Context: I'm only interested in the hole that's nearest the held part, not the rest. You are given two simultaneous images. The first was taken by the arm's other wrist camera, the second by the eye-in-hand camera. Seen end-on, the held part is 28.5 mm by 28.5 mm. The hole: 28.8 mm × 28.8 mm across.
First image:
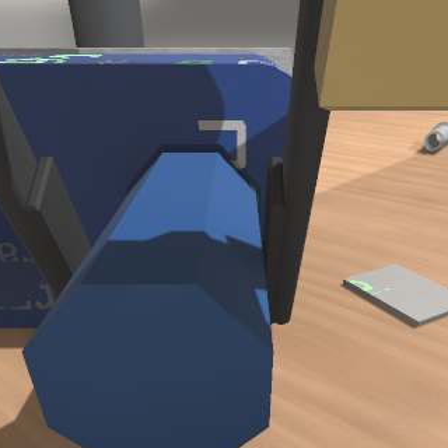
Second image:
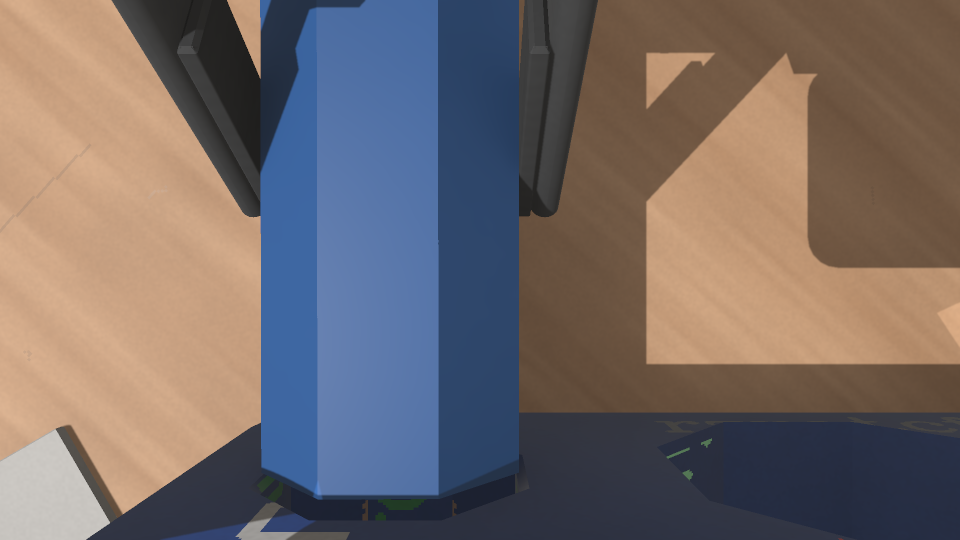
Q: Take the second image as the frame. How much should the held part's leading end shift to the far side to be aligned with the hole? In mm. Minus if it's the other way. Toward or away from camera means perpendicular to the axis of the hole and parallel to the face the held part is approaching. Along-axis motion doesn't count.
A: -0.1
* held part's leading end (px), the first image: [194, 218]
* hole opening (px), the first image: [194, 215]
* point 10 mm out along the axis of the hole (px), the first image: [191, 230]
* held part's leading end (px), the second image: [397, 457]
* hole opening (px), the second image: [396, 470]
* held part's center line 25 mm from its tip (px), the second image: [397, 248]
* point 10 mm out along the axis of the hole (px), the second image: [396, 386]
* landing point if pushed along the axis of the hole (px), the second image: [397, 469]
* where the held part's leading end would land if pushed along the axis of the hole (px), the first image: [194, 216]
